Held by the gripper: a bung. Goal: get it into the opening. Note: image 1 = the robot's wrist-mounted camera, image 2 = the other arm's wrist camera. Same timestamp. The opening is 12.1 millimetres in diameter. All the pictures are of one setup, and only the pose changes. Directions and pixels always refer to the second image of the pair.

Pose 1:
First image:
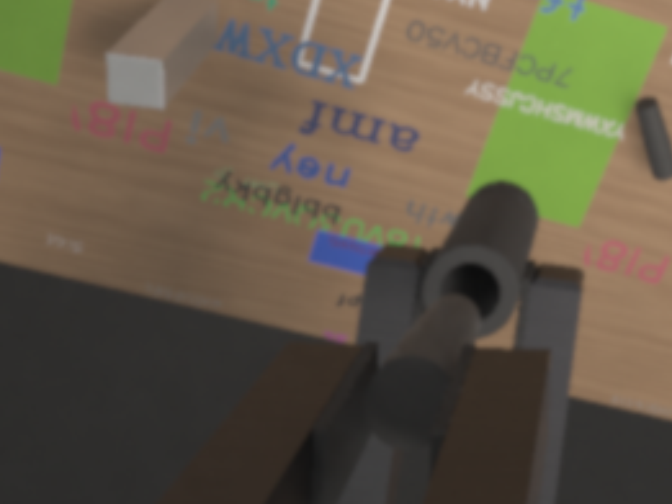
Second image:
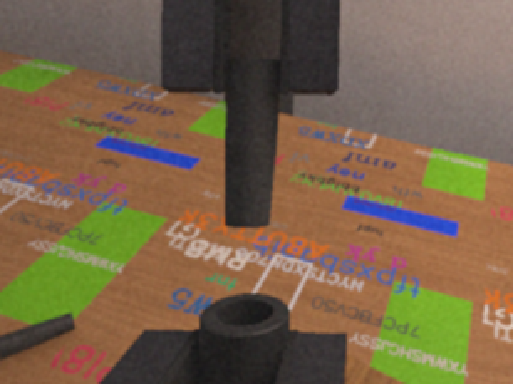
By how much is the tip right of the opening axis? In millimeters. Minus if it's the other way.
0.1

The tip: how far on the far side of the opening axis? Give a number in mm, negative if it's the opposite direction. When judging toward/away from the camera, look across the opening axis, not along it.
2.1

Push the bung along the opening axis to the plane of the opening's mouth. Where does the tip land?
[246, 307]

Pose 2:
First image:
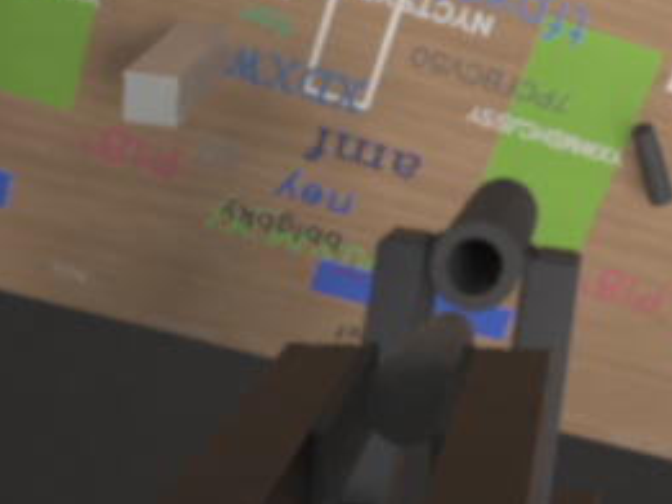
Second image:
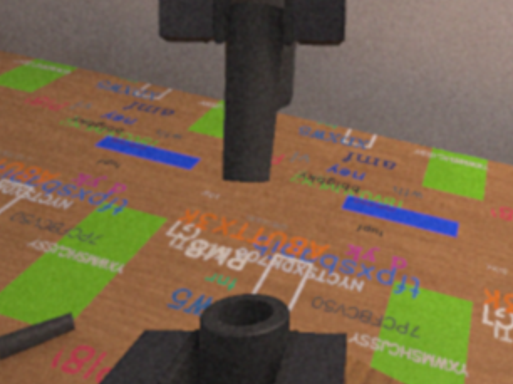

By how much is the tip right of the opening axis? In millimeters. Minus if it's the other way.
-0.3

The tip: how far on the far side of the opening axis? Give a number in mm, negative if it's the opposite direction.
-3.8

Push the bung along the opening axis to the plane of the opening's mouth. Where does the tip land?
[243, 320]

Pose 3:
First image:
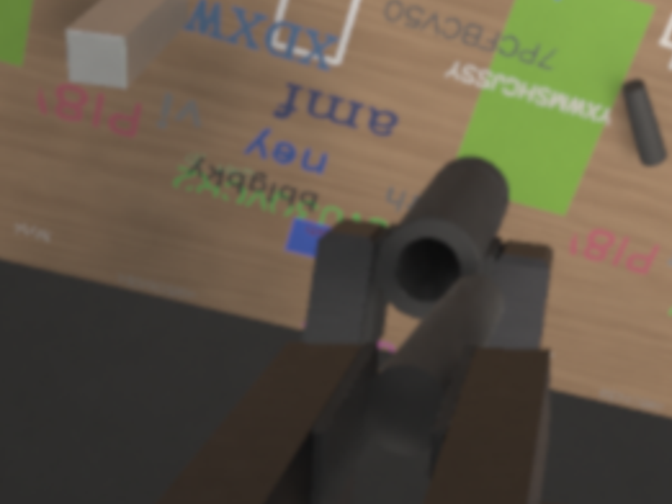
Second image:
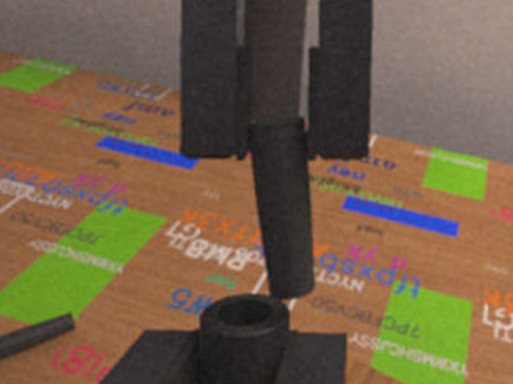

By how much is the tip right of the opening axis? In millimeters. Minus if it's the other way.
9.8

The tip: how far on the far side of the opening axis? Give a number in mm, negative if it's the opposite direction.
-3.8

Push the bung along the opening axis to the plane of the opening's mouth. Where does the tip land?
[291, 317]
